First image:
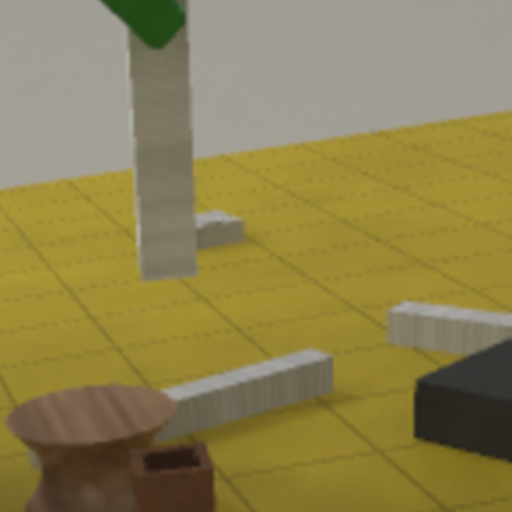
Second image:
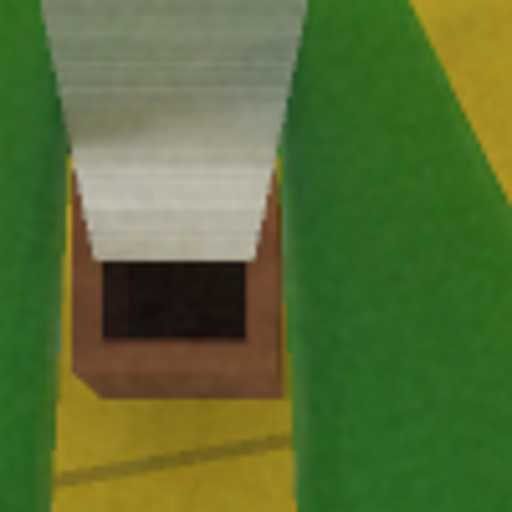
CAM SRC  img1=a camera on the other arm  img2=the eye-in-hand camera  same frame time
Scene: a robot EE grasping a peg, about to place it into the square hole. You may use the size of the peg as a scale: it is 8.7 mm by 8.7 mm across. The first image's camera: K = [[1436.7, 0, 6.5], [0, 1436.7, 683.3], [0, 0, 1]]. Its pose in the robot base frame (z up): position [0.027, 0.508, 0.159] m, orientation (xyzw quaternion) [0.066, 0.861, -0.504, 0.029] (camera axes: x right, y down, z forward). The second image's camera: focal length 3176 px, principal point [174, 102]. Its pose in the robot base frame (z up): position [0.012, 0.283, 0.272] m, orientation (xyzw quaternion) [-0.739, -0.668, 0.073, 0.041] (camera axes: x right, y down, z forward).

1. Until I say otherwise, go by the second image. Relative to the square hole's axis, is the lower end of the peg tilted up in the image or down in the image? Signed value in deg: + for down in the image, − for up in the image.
0
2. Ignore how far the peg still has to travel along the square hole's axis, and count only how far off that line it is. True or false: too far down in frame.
False
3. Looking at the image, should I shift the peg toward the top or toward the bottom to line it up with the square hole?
Shift it toward the bottom of the image.
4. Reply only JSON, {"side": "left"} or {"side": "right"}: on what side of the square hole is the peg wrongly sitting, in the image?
{"side": "right"}
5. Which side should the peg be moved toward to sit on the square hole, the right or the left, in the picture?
left
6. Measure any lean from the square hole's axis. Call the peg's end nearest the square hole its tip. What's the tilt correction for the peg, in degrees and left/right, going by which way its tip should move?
3° right
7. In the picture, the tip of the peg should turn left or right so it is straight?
right
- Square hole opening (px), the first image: [171, 459]
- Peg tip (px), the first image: [167, 270]
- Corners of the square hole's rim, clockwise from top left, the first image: [142, 452], [194, 446], [200, 465], [146, 471]
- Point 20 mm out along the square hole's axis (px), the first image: [163, 346]
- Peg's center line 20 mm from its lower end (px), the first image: [161, 141]
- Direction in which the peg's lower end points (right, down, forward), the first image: [0.11, 0.84, 0.54]
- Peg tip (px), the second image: [174, 180]
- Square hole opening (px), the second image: [174, 269]
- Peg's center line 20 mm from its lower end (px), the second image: [174, 122]
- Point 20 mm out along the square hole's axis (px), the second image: [155, 232]
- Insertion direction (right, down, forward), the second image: [0.05, 0.16, 0.99]
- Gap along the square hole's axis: 32.8 mm
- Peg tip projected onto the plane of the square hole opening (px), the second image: [200, 249]
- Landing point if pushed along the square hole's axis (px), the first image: [179, 461]
